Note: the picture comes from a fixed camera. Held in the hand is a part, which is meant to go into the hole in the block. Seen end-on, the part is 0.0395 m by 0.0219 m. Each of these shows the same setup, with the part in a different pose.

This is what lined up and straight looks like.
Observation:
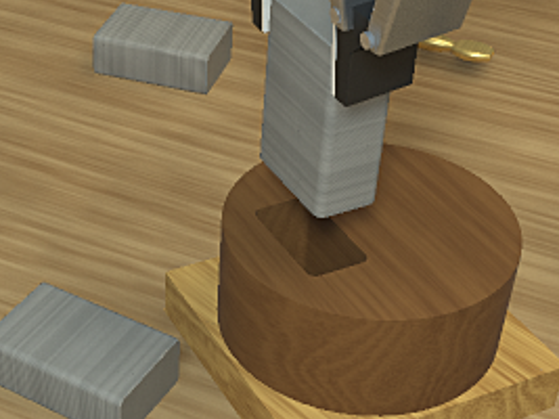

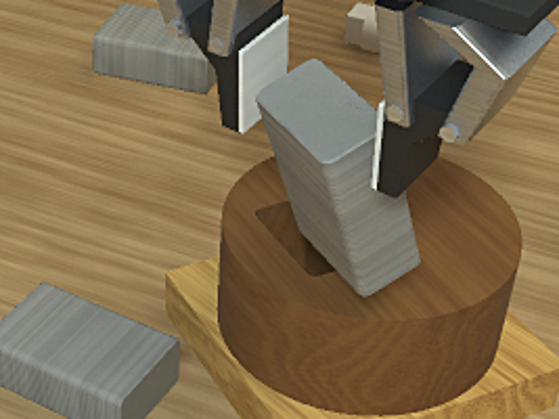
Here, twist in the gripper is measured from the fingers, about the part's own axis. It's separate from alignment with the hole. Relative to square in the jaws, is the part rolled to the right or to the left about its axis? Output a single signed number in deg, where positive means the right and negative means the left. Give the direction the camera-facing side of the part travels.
-24
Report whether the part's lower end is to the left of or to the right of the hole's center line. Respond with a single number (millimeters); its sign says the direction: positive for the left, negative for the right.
-15.6
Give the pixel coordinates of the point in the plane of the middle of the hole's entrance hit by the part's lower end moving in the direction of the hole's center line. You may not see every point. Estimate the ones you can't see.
(352, 281)

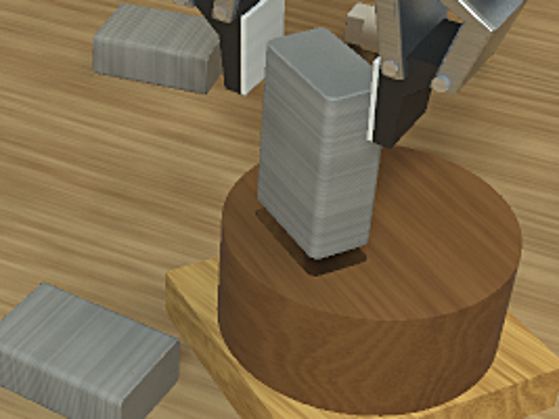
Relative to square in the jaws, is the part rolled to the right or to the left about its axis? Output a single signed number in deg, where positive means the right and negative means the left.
-29
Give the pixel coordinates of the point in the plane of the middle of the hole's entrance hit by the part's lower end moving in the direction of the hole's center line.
(309, 234)

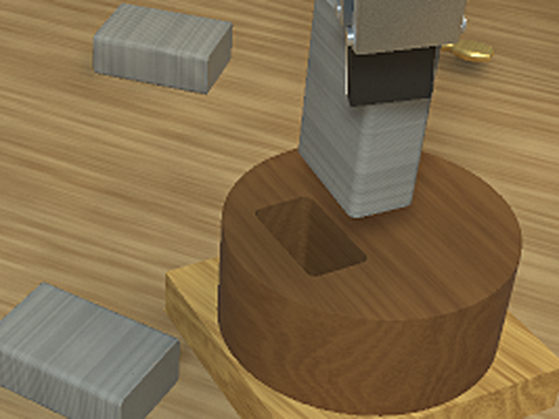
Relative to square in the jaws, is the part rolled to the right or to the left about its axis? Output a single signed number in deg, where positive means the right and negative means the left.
18
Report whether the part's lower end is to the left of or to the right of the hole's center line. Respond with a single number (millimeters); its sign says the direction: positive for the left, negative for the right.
-11.7
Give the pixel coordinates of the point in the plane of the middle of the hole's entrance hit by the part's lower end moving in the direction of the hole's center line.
(344, 244)

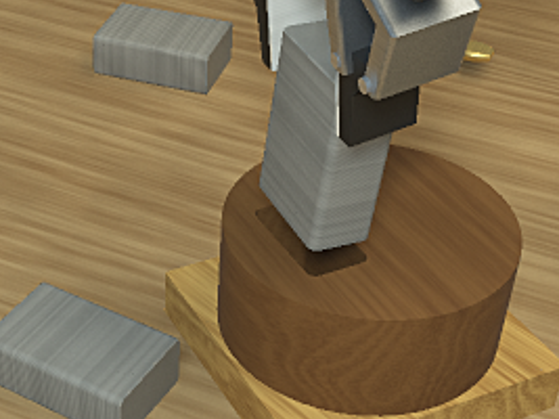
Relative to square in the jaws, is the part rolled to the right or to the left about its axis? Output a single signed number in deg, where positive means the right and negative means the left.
0
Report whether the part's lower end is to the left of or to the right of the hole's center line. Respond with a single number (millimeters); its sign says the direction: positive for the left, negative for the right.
0.1
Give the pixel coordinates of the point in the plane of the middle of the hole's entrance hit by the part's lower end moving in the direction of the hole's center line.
(309, 235)

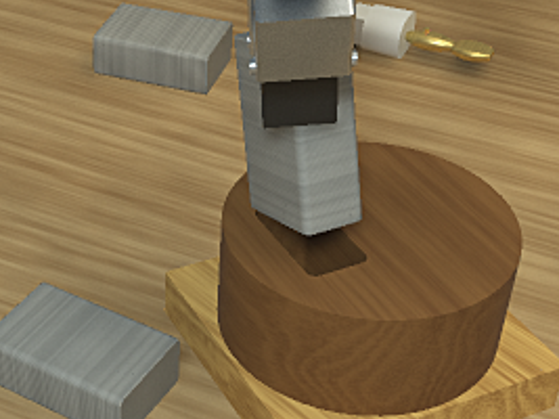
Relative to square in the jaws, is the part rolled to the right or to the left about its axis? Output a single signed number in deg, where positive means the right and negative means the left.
27
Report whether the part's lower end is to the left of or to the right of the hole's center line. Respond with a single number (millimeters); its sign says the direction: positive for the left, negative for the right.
2.3
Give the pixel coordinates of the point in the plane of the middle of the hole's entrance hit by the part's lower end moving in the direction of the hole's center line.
(303, 230)
